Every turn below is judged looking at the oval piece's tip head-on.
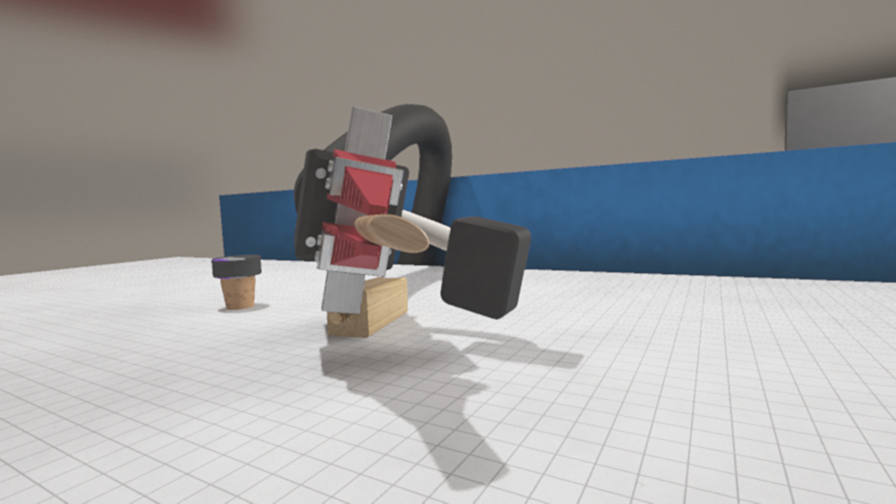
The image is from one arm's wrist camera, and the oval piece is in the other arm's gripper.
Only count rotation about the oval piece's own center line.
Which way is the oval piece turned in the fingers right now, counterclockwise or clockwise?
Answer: Clockwise

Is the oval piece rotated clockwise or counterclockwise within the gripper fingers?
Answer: Clockwise
